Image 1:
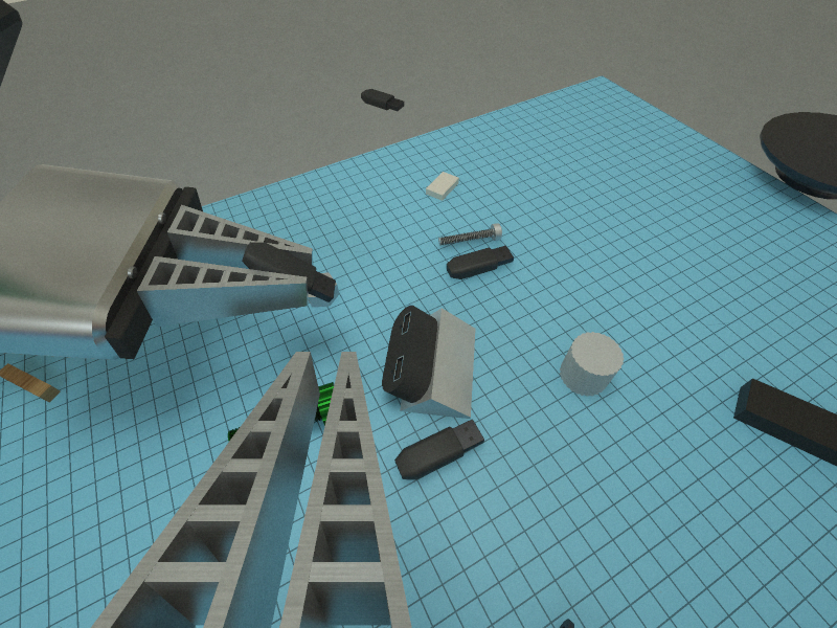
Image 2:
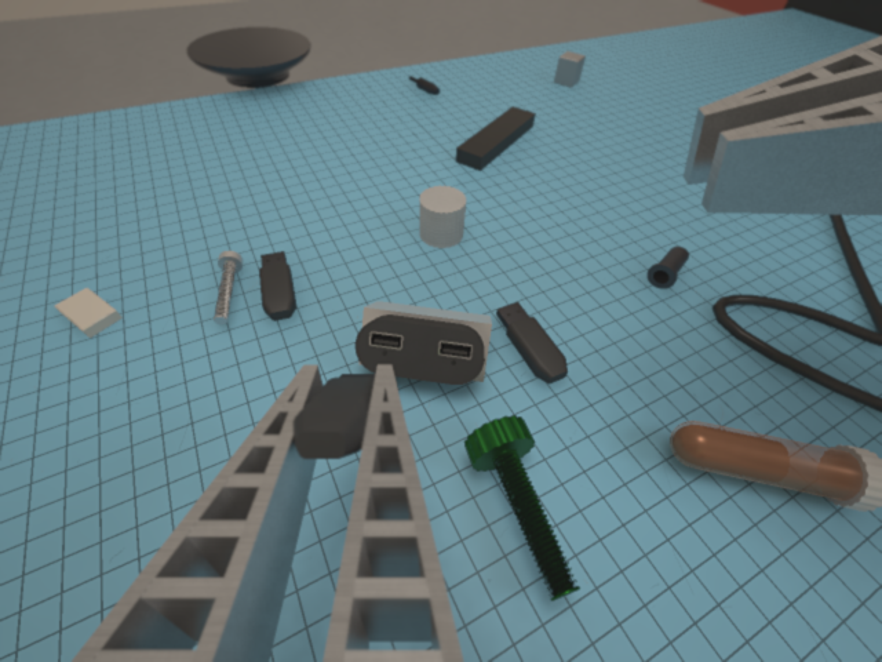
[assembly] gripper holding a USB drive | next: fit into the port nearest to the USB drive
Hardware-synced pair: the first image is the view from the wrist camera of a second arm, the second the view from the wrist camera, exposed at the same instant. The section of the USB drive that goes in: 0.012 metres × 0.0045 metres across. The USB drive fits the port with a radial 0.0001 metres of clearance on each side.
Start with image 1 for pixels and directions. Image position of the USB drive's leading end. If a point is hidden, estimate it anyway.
[332, 291]

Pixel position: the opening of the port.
[406, 323]

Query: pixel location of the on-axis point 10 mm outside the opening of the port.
[391, 314]

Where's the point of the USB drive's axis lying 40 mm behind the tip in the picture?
[254, 255]

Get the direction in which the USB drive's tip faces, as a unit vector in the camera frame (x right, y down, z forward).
[0.78, 0.37, 0.51]

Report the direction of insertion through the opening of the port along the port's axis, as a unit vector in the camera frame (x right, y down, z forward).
[0.77, 0.44, 0.46]

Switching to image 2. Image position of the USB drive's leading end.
[361, 380]

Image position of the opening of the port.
[386, 340]

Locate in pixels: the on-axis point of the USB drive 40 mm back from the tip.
[325, 437]

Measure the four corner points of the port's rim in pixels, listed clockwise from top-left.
[371, 332], [401, 336], [400, 348], [370, 344]

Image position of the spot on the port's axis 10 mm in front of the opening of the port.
[380, 345]

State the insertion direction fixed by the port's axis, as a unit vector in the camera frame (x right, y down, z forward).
[0.08, -0.17, 0.98]

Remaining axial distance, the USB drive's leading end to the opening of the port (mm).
44 mm

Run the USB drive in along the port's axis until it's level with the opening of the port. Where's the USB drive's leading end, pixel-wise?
[391, 349]

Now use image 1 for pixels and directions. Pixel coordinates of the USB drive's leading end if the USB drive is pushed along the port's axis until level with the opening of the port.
[401, 329]

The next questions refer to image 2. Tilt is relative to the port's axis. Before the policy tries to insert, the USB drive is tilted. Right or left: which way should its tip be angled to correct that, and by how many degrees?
Right, 5 degrees

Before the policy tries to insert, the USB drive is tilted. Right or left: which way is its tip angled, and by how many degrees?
Left, 5 degrees

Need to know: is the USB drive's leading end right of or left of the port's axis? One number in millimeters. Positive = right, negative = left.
2

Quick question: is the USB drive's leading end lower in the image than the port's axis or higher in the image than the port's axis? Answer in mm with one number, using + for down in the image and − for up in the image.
4

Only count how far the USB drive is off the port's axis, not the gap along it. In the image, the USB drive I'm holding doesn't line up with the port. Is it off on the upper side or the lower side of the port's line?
lower

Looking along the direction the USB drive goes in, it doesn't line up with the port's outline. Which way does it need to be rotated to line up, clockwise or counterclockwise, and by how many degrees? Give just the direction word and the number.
clockwise 7

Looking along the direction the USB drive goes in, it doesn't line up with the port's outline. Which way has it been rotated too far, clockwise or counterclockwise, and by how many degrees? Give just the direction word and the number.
counterclockwise 7

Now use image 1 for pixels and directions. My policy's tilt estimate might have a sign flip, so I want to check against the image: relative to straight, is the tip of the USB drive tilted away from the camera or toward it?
The tip is tilted away from the camera.
